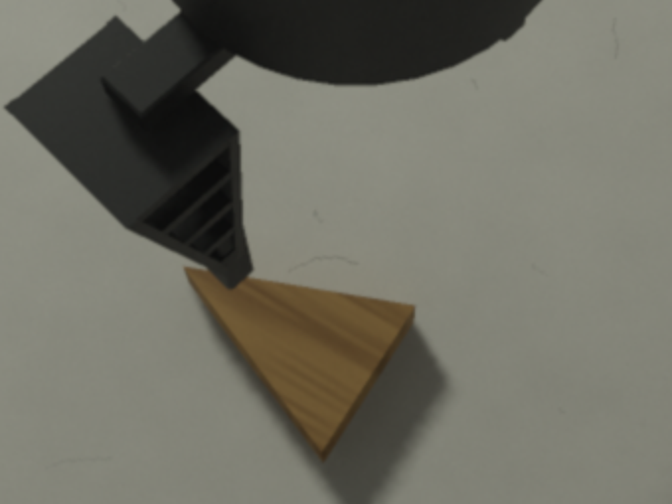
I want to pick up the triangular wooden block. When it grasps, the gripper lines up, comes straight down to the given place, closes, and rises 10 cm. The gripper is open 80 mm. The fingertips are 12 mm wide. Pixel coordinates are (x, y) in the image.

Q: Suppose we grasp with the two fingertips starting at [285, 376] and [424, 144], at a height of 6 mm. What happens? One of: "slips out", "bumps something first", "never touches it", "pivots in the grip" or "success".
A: bumps something first
